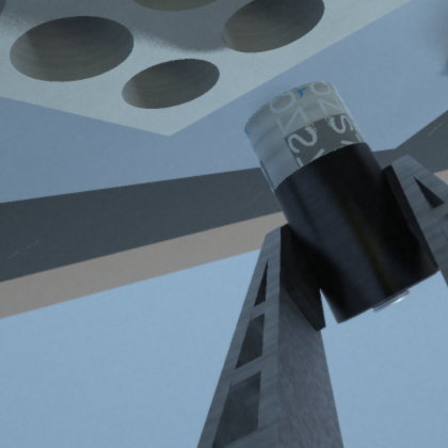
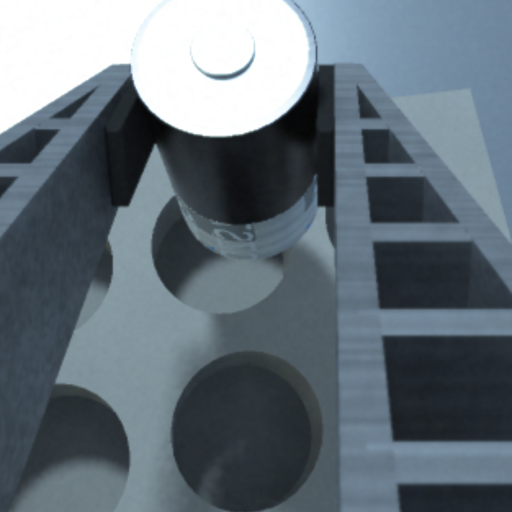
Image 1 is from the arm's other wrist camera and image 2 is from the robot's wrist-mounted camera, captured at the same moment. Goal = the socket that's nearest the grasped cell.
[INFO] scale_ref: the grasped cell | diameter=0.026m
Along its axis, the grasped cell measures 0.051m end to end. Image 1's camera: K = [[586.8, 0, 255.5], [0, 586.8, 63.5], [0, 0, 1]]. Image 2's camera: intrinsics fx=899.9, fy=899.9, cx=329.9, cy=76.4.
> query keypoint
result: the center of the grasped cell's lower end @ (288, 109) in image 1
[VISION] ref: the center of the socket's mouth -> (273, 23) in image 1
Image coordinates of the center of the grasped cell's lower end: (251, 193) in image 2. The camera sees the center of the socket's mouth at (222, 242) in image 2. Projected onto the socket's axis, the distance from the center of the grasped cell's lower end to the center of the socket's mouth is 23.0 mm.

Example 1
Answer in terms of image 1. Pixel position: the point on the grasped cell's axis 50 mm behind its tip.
(390, 298)
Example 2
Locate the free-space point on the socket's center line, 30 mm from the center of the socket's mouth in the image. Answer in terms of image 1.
(309, 123)
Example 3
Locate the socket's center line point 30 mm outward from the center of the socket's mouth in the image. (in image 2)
(227, 197)
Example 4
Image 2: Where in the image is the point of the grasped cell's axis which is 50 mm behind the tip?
(223, 52)
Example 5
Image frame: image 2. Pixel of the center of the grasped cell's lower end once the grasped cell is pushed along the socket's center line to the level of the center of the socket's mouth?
(244, 228)
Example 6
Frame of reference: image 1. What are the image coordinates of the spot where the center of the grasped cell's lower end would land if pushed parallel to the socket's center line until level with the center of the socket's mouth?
(262, 35)
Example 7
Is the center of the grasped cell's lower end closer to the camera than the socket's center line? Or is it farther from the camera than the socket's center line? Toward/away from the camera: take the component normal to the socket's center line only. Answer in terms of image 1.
Farther
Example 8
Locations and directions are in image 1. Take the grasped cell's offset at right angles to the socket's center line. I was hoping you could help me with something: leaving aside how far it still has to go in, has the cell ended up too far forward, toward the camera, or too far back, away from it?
back
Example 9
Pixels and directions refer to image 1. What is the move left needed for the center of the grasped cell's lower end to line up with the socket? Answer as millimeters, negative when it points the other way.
-4
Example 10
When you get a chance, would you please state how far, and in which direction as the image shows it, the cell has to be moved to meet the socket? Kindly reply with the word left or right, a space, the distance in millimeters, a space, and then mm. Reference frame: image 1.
right 4 mm
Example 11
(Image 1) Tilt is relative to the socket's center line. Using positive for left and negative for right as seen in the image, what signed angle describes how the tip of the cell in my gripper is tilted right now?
8°
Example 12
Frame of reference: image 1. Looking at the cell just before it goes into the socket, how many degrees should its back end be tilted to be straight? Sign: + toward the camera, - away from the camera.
+3°
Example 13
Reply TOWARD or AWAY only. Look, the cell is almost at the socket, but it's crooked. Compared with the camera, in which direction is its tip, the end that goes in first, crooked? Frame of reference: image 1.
TOWARD
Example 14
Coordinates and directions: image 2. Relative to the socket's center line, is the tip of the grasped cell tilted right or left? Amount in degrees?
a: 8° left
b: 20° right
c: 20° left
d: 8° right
d
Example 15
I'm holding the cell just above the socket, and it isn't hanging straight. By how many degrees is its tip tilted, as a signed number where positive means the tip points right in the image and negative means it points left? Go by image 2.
8°
